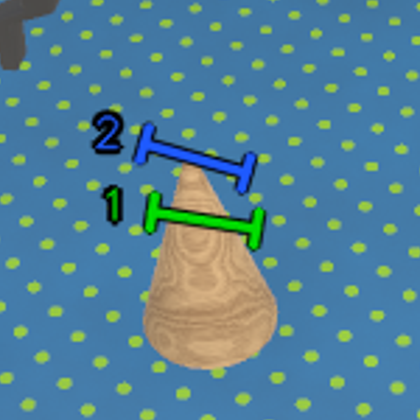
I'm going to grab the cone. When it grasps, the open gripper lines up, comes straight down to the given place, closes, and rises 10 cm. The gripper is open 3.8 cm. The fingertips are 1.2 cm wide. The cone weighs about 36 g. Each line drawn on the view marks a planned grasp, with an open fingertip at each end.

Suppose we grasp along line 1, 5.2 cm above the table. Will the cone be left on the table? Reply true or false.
false
